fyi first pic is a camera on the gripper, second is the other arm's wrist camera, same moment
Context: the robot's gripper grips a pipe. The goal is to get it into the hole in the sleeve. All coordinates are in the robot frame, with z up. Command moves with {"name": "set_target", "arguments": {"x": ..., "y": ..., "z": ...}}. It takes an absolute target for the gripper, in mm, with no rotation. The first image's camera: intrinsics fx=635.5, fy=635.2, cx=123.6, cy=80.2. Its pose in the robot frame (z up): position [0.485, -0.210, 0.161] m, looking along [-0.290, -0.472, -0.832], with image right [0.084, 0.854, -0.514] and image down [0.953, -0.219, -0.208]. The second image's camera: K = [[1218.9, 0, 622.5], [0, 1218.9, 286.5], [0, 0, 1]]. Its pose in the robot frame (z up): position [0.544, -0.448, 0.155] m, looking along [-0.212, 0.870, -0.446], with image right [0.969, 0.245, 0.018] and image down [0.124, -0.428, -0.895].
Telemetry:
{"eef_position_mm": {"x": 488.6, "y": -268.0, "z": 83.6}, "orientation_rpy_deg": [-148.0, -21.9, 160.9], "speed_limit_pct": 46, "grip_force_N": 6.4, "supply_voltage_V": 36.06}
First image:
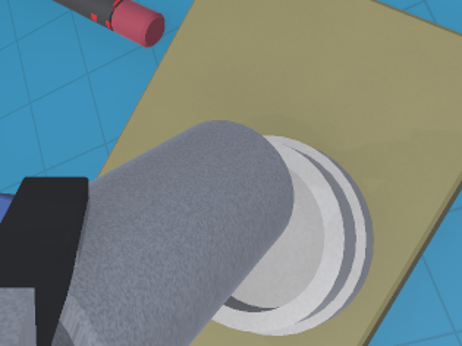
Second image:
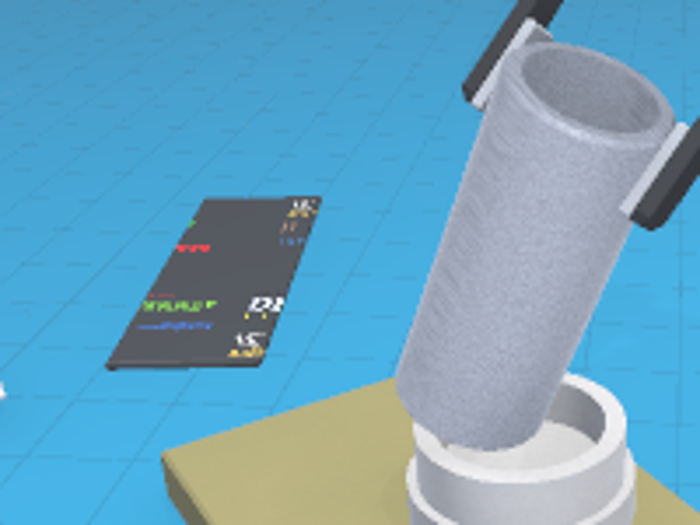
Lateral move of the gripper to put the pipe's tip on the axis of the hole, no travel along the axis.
{"name": "set_target", "arguments": {"x": 497.8, "y": -266.7, "z": 83.6}}
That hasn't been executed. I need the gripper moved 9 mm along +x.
{"name": "set_target", "arguments": {"x": 497.6, "y": -268.0, "z": 83.6}}
